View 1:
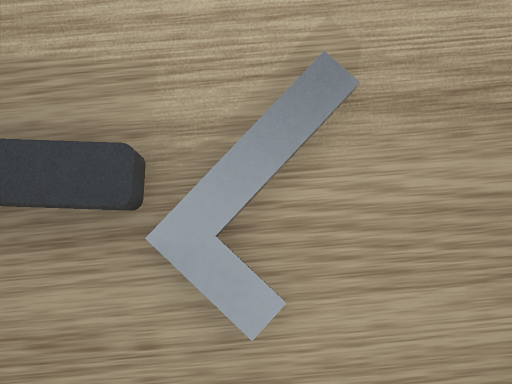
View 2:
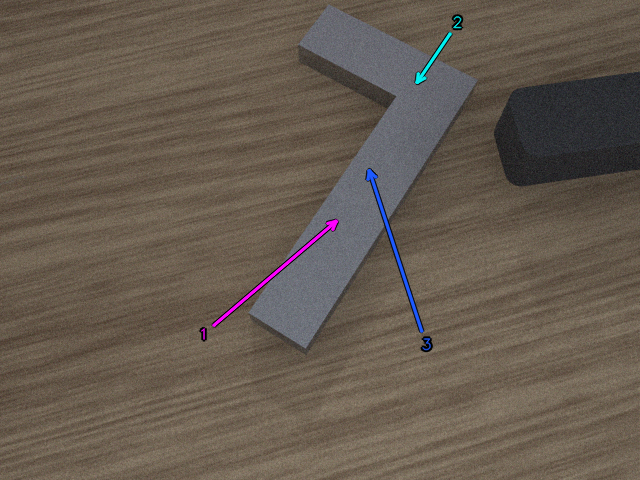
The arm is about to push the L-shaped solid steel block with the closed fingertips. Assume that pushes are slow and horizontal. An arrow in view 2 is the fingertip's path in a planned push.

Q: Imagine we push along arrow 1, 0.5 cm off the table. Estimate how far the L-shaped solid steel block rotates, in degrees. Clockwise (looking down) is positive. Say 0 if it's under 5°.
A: -9

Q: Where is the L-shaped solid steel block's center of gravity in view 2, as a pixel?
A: [367, 156]
